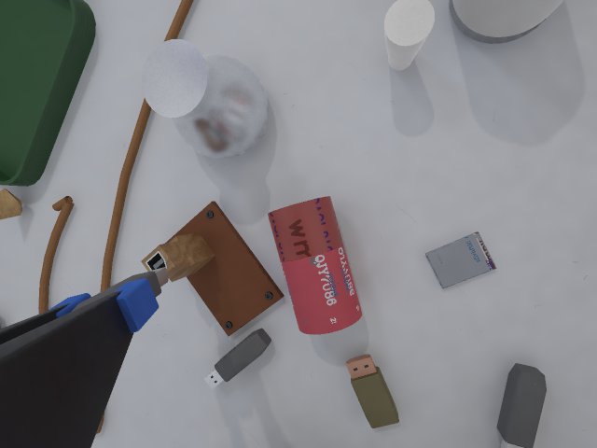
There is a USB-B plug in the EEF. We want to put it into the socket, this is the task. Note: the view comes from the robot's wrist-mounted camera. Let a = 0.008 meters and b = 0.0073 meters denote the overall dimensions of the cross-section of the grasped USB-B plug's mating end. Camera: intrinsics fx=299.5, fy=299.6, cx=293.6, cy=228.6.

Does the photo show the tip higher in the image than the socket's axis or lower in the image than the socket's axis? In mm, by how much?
Lower, 5.8 mm

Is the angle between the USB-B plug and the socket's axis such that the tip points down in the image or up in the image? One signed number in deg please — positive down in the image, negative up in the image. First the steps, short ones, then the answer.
Tip at [160, 275]
10 mm back along its center line: [148, 283]
If it were straight, that would be at [145, 281]
The difference has a component of 3.0 px down in the image
At about 2.27 px/mm, that's 3.0 / 2.27 = 1.3 mm
Its tail end leans asin(1.3 / 10) = 7° that way, so its tip points up in the image
=> -7

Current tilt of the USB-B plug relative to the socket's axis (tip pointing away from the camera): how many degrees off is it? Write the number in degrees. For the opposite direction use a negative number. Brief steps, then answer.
If it were straight, the USB-B plug would be seen about 40° from end-on
It's seen about 33° from end-on
Its tail end leans 40 - 33 = 7° towards the camera, so its tip points away from the camera
=> 7

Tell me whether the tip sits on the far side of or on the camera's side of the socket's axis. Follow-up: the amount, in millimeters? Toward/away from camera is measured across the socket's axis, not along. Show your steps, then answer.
Tip at [160, 275], socket at [157, 264]
Gap along the axis ≈ 4.3 mm
Pushed straight in, it lands at [166, 273]
Its miss has a component of 5.8 px towards the camera
Scale that way ≈ 1.74 px/mm
Offset = 5.8 / 1.74 = 3.3 mm
=> Camera's side, 3.3 mm

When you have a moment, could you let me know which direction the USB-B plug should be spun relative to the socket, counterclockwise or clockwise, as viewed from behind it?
Counterclockwise
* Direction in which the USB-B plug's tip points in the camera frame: [0.07, -0.17, 0.98]
